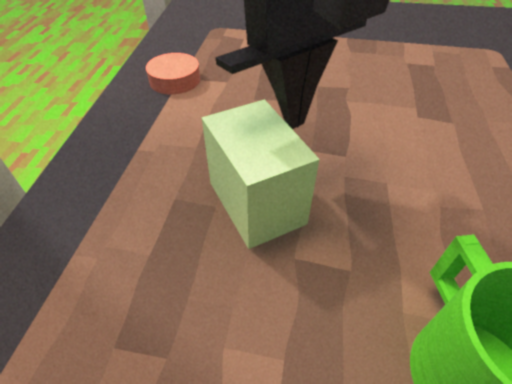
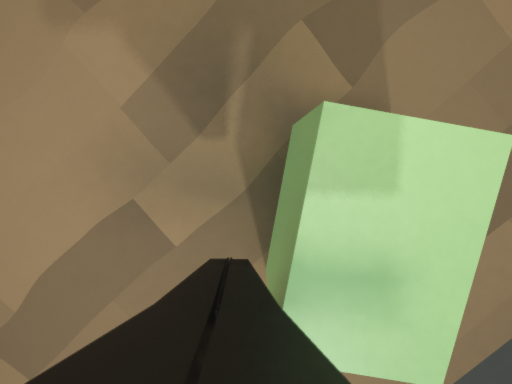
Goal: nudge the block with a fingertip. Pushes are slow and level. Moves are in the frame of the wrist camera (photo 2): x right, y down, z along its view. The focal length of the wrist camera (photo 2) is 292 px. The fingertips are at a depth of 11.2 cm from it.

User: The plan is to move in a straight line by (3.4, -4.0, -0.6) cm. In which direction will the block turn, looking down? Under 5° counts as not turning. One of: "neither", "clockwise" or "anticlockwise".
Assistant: clockwise
